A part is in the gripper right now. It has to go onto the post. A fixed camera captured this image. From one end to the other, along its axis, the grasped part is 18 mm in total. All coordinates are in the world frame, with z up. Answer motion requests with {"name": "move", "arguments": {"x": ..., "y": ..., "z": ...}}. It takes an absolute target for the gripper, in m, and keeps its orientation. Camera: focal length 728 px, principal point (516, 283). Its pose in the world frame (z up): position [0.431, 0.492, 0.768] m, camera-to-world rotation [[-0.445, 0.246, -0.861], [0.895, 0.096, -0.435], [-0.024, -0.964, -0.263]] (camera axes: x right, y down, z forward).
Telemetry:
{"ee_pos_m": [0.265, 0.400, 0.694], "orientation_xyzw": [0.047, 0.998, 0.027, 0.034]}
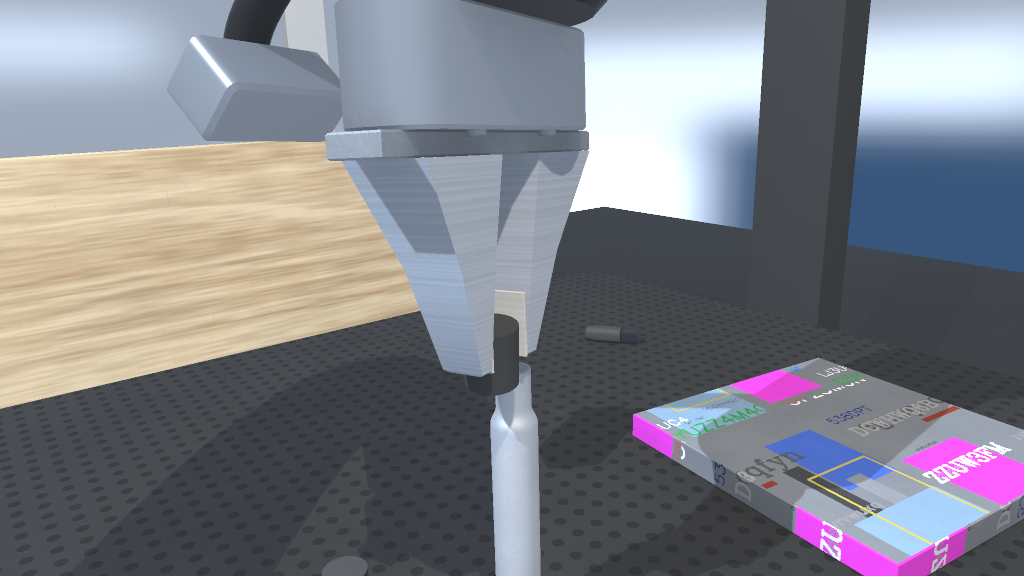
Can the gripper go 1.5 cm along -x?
{"name": "move", "arguments": {"x": 0.250, "y": 0.400, "z": 0.694}}

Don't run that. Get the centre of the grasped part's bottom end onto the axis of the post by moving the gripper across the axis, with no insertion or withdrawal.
{"name": "move", "arguments": {"x": 0.251, "y": 0.399, "z": 0.694}}

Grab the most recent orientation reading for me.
[0.047, 0.998, 0.027, 0.034]
